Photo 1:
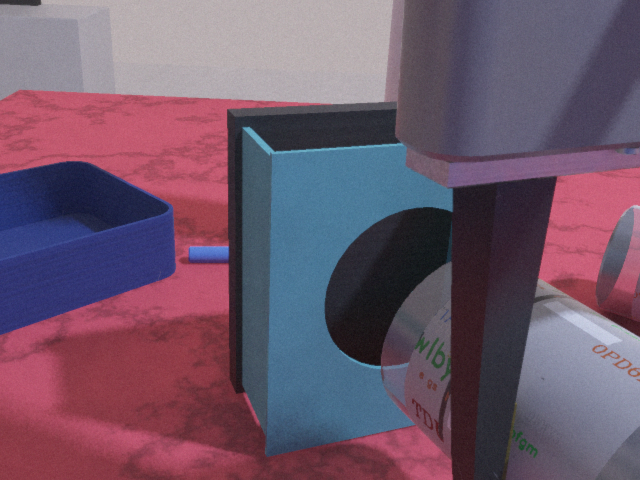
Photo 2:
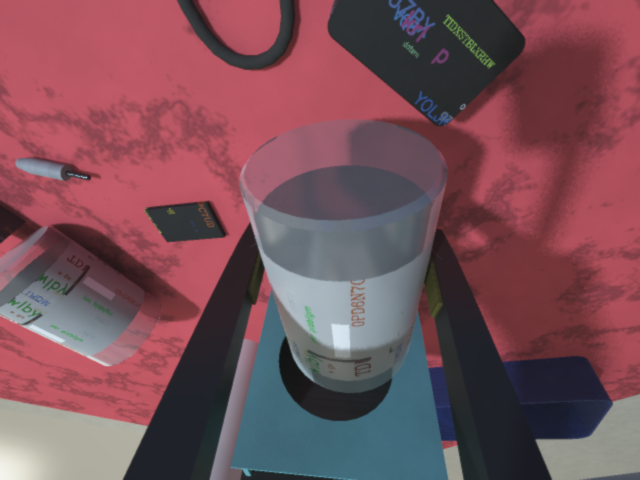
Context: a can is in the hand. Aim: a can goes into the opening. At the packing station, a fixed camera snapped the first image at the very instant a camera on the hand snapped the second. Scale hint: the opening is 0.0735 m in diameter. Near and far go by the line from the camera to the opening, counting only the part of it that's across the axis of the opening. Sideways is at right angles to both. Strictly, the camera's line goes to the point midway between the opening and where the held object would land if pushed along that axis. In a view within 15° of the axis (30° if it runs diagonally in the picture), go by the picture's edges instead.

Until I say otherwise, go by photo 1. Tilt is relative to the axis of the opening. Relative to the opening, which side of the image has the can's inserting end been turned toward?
Left
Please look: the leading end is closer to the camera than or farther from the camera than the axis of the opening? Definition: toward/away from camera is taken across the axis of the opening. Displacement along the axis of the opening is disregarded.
closer
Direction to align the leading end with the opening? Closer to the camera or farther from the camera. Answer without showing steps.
farther
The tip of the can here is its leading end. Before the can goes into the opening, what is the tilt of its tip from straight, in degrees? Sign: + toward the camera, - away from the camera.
+6°
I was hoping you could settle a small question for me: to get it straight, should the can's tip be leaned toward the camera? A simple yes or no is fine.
No
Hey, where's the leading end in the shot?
[453, 333]
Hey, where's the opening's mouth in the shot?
[409, 291]
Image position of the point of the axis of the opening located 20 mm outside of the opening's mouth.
[433, 316]
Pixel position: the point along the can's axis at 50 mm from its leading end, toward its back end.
[559, 416]
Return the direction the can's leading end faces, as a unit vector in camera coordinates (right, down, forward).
[-0.48, -0.39, 0.78]
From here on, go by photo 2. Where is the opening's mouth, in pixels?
[336, 357]
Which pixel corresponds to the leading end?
[348, 332]
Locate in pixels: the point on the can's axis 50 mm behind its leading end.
[345, 272]
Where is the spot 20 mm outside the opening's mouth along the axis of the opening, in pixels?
[339, 342]
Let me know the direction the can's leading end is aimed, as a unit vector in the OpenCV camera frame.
[0.09, 0.73, 0.68]
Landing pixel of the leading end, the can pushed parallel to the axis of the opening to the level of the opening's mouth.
[340, 363]
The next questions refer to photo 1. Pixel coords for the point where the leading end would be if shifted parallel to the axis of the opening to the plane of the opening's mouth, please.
[403, 284]
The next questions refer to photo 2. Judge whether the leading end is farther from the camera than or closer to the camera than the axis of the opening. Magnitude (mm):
closer, 3 mm
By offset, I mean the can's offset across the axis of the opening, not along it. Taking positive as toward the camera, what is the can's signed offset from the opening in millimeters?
+3 mm
